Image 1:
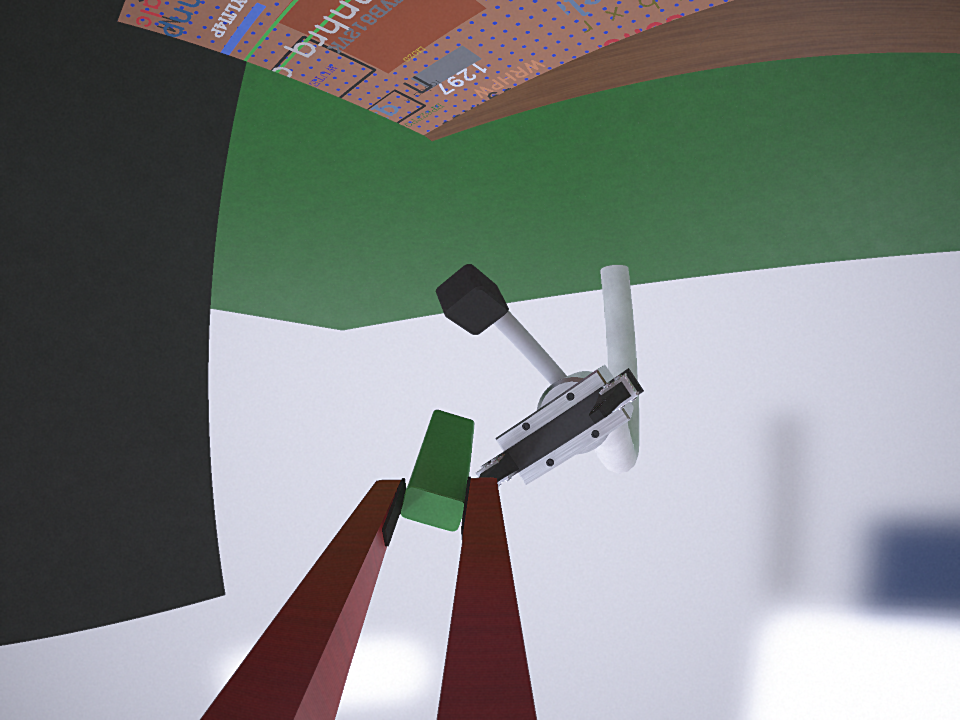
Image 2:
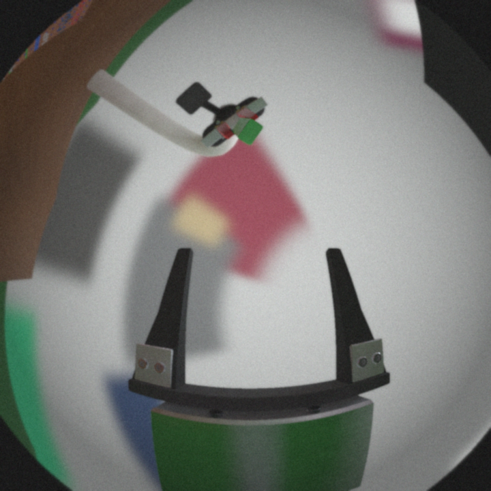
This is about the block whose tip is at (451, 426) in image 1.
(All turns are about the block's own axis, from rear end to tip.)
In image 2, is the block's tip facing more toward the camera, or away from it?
Toward
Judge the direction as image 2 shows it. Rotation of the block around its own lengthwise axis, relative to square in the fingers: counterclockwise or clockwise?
Counterclockwise
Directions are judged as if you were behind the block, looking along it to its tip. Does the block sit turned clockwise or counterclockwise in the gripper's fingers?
Clockwise
